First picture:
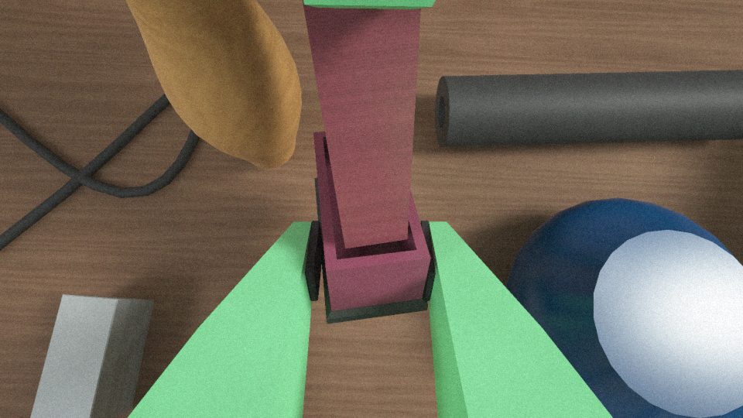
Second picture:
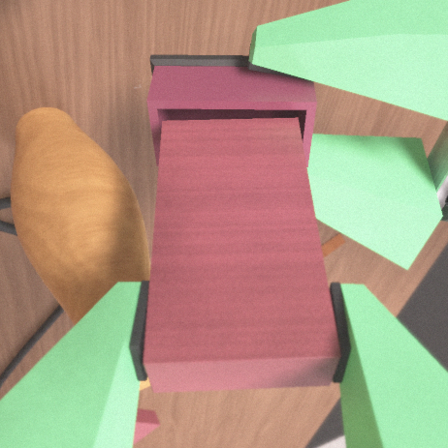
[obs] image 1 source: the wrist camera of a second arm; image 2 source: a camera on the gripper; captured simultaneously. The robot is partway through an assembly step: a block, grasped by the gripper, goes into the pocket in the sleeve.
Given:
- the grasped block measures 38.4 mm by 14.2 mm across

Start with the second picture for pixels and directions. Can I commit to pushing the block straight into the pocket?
Not yet. Swing the block's back end 3 degrees left and 3 degrees to the near side, pivoting on its tip. Then slide it straight in.
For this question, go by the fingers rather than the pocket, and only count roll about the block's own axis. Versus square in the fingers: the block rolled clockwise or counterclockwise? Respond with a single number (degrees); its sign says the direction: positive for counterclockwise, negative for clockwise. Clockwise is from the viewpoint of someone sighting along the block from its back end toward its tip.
0
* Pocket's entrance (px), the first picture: x=364, y=186
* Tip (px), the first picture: x=364, y=181
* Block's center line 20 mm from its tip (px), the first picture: x=359, y=120
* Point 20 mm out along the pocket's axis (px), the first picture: x=363, y=124
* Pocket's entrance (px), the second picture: x=232, y=136
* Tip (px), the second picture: x=230, y=138
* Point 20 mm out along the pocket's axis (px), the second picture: x=230, y=180
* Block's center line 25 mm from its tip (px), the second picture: x=233, y=200
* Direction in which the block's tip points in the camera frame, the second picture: [-0.04, -0.79, 0.61]
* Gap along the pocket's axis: 2 mm
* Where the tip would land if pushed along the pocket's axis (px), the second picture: x=230, y=135
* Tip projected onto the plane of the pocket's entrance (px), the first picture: x=364, y=185
